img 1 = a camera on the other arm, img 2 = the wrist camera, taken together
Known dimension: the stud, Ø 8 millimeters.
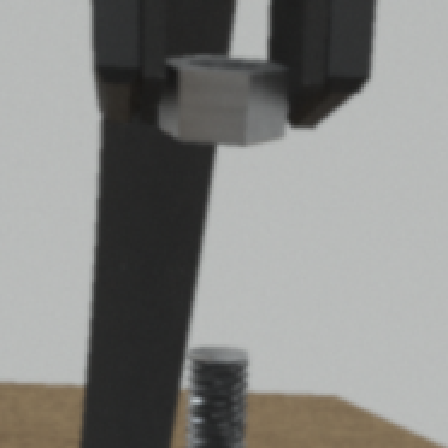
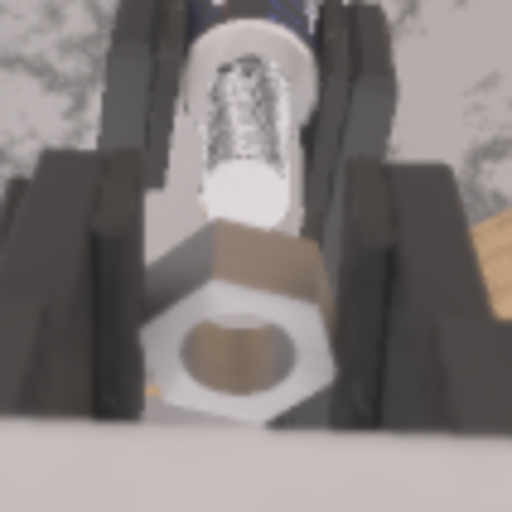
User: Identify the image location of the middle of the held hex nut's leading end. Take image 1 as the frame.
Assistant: (221, 133)
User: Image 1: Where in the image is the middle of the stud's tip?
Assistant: (218, 351)
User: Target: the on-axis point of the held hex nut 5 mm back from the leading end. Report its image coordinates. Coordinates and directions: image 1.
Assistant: (223, 83)
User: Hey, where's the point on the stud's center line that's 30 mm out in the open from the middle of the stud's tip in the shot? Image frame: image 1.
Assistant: (228, 64)
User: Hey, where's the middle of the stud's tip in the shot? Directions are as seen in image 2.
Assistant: (245, 199)
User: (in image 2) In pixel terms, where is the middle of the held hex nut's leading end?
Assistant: (241, 289)
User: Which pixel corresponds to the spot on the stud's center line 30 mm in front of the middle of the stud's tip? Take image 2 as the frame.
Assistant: (237, 389)
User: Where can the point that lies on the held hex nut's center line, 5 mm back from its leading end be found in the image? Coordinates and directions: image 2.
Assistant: (239, 337)
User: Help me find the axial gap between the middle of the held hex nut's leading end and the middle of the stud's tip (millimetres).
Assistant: 23.8 mm
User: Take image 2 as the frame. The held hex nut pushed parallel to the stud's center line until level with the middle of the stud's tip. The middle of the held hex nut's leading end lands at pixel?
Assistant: (246, 150)
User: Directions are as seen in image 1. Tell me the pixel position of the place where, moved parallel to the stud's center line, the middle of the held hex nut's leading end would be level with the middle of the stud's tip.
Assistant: (214, 345)
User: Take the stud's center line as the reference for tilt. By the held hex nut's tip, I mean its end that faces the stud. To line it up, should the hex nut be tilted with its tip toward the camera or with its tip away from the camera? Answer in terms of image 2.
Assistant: Tilt it 13° with its tip away from the camera.
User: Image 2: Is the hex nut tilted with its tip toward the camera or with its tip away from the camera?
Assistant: It's tilted 13° with its tip toward the camera.
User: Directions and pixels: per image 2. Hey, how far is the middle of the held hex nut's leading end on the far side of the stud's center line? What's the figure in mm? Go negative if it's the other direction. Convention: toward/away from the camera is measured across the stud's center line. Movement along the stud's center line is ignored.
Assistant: -4.7
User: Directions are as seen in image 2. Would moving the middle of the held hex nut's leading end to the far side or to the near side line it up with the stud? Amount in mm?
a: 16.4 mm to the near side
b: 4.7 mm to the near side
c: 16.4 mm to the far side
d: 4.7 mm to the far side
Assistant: d
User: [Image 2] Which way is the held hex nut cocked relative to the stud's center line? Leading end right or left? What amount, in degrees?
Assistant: 0°
